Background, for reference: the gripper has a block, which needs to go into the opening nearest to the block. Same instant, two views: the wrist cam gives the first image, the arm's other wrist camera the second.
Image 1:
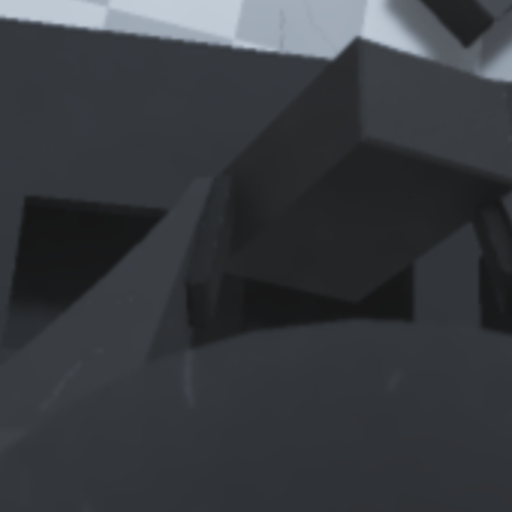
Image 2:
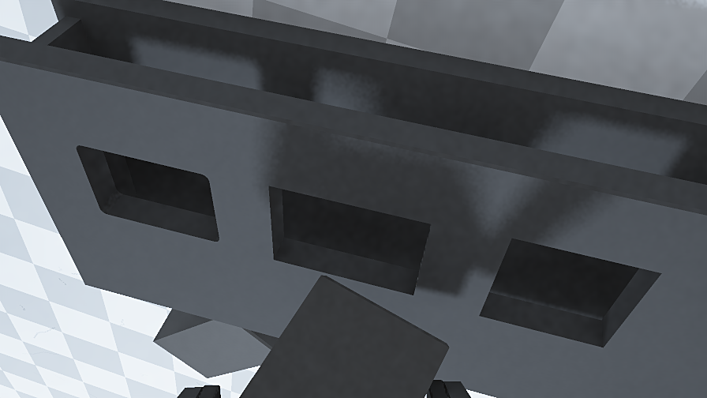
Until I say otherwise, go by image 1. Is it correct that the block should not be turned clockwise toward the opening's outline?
Yes
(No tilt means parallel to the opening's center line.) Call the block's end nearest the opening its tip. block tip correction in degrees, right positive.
16
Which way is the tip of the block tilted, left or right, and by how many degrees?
Left, 16 degrees
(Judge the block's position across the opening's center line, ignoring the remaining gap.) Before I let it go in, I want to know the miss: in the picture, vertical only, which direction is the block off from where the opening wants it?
Up
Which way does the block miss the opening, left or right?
left
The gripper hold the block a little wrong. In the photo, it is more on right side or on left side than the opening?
Left side
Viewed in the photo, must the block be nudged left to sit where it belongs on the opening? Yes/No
No
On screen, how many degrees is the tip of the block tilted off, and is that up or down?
12°, down
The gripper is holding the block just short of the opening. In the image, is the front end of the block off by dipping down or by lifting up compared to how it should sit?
down
